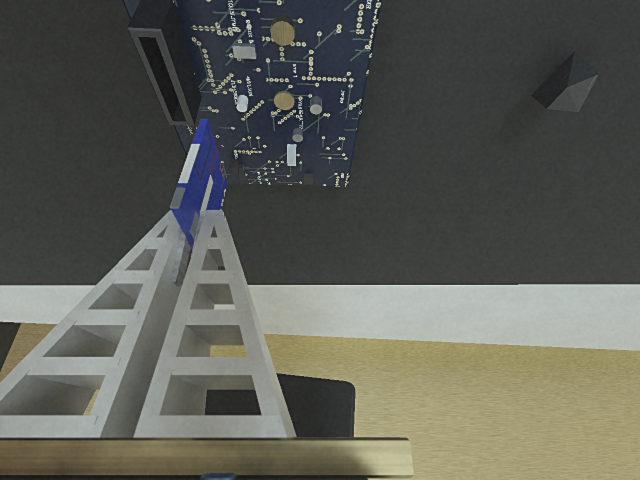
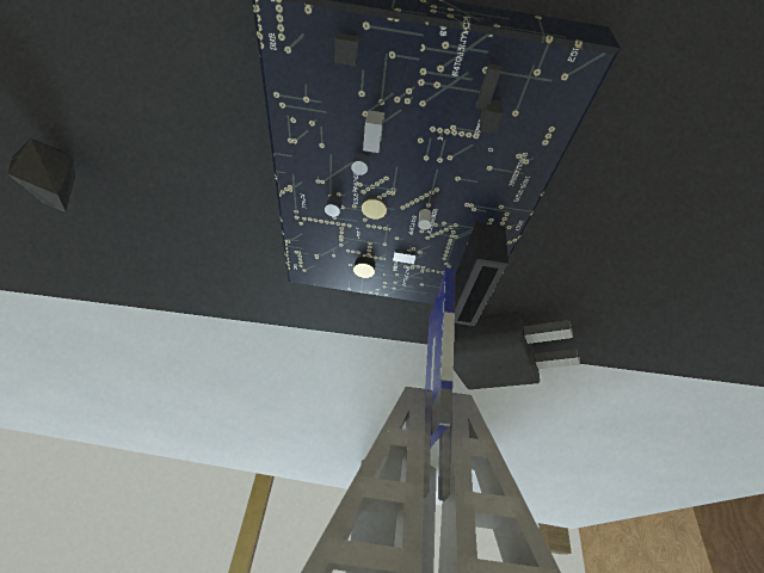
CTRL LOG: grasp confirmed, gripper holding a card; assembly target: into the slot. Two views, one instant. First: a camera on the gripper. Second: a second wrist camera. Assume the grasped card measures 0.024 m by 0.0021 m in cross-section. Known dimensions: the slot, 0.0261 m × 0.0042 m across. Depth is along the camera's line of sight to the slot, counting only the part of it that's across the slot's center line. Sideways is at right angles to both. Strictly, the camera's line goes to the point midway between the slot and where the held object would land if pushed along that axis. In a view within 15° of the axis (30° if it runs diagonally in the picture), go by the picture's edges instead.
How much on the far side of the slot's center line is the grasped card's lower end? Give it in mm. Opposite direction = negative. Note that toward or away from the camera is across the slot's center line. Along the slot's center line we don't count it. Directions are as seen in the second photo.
-17
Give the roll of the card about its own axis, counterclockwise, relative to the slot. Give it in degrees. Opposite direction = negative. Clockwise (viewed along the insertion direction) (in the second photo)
2.6
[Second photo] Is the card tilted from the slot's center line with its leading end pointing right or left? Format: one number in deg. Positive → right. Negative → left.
1.0
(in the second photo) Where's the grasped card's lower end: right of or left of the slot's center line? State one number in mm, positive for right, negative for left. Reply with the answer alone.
-9
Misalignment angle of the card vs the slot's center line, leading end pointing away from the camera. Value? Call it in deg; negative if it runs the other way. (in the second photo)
-6.4
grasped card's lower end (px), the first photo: (215, 153)
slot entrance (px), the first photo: (165, 84)
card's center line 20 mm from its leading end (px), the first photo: (201, 203)
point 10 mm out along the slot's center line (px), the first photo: (156, 108)
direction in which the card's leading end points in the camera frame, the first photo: [0.01, -0.81, 0.59]
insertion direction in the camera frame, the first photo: [0.00, -0.87, 0.49]
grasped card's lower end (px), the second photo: (441, 295)
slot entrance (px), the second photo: (476, 296)
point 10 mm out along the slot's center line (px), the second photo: (477, 327)
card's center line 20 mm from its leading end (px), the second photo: (437, 378)
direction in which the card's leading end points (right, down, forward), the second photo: [0.11, -0.85, 0.51]
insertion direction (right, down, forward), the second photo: [0.11, -0.79, 0.61]
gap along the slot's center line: 12 mm
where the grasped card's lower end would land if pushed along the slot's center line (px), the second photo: (442, 257)
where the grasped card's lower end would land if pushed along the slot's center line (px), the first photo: (221, 125)
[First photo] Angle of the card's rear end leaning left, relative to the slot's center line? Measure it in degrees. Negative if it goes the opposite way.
3.3
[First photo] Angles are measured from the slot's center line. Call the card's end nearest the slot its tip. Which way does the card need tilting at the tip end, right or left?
Left
